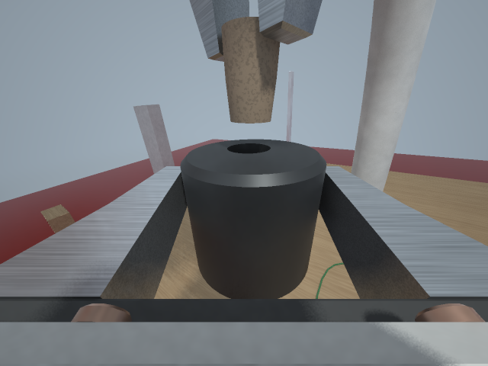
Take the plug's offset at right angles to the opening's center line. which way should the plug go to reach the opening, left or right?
left
